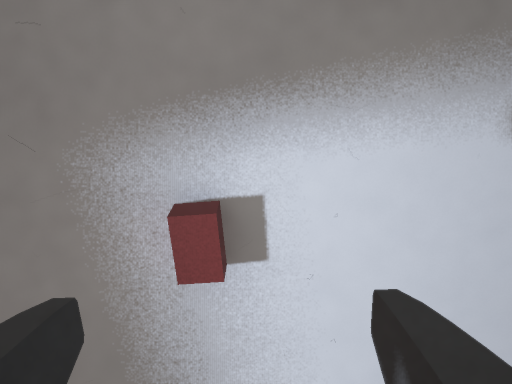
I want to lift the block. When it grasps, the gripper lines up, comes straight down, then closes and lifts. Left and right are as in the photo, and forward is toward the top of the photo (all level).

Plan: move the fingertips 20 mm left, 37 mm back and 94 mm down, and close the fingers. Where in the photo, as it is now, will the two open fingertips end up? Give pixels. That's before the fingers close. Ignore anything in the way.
[129, 263] and [272, 259]

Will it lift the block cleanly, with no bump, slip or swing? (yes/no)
no

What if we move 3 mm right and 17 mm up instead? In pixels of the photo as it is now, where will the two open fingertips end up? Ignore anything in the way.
[63, 369] and [410, 361]

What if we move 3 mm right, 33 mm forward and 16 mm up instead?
[32, 212] and [429, 200]

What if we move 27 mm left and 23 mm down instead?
[20, 268] and [256, 261]

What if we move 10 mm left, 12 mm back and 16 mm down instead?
[74, 319] and [317, 313]

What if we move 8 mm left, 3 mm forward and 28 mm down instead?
[89, 251] and [320, 245]

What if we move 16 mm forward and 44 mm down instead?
[130, 193] and [341, 186]
